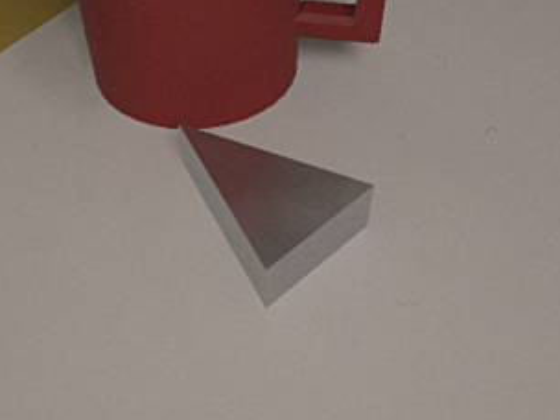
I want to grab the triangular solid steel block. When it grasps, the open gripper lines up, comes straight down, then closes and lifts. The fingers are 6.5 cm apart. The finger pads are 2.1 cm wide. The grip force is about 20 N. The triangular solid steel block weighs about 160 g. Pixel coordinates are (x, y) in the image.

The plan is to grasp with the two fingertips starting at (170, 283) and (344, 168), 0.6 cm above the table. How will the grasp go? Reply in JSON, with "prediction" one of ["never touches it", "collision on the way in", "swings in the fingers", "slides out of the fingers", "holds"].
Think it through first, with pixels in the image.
Way in: clear.
The fingers overlap it by 1.1 cm from their tips.
Width at the pads: 3.5 cm
Once gripped, the pads press on it about 20° from head-on.
Weight: about 160 g
Center of mass: (269, 208), 0.1 cm horizontally from the middle of where it's gripped
The pads can hold that.
Answer: {"prediction": "holds"}
